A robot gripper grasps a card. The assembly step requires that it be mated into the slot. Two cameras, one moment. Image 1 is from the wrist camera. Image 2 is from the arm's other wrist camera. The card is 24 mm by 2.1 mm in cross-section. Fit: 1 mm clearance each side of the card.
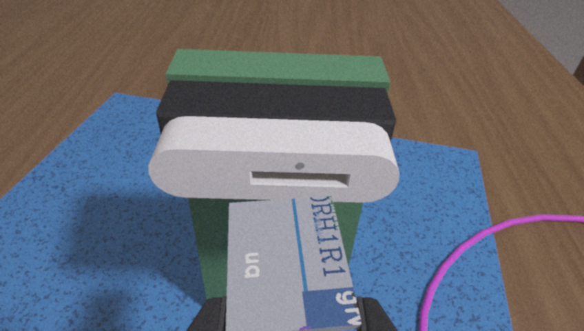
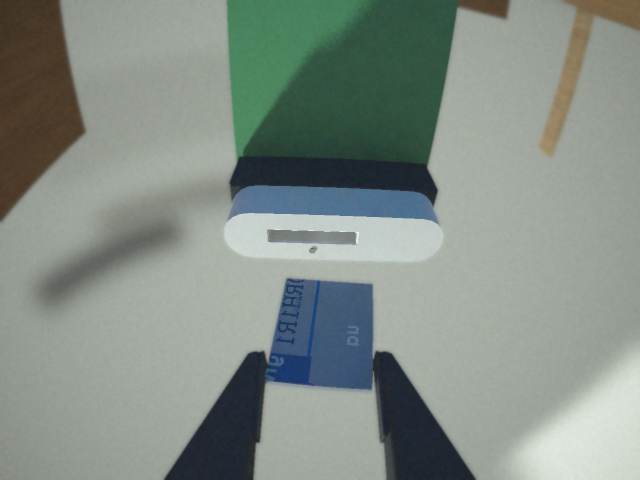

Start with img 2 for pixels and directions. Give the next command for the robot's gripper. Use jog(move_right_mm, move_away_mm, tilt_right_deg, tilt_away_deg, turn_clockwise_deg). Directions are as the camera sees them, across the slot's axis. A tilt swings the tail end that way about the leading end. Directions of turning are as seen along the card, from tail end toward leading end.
jog(-4.7, -5.2, 6, 0, 2)

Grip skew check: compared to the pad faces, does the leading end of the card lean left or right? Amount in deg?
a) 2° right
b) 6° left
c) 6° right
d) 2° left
c
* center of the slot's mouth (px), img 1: [299, 179]
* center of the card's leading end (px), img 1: [280, 201]
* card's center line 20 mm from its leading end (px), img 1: [288, 274]
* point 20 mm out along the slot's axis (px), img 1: [301, 238]
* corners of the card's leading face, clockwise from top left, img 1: [229, 202], [331, 195], [330, 201], [230, 208]
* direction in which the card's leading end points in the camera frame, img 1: [-0.10, -0.66, 0.75]
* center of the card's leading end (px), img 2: [329, 282]
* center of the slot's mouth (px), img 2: [312, 237]
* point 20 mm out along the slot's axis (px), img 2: [311, 288]
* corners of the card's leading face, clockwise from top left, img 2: [286, 277], [373, 283], [372, 288], [287, 282]
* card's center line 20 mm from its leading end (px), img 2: [322, 343]
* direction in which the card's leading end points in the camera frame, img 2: [0.10, -0.65, 0.76]
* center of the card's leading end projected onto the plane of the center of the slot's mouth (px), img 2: [328, 250]
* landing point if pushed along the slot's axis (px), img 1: [281, 164]

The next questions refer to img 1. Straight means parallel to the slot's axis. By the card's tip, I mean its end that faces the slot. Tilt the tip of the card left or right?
Right

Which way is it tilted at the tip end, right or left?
left
